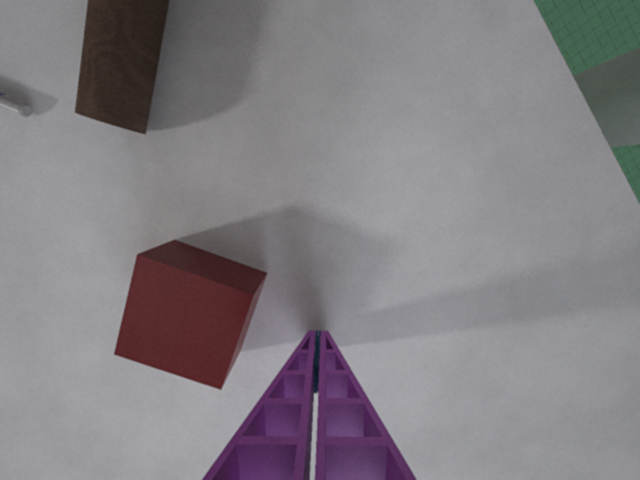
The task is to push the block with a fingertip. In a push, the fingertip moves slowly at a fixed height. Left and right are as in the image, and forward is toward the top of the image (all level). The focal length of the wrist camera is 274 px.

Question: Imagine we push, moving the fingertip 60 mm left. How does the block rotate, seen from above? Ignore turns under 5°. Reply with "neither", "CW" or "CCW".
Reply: CW
